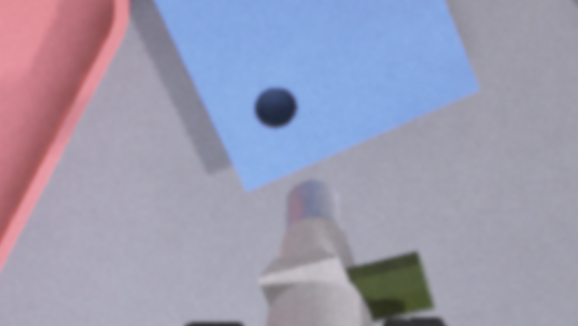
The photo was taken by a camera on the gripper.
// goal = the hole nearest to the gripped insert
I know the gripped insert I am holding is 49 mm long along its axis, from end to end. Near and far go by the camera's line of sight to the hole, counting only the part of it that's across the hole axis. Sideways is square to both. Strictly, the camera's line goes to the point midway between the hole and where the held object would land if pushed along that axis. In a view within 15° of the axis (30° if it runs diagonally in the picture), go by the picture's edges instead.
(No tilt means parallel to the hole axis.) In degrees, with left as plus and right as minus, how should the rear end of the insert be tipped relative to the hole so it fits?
-10°
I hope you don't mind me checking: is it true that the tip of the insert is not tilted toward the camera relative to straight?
No
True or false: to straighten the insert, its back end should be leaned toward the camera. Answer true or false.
true
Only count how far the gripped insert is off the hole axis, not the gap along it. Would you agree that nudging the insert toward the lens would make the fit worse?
Yes
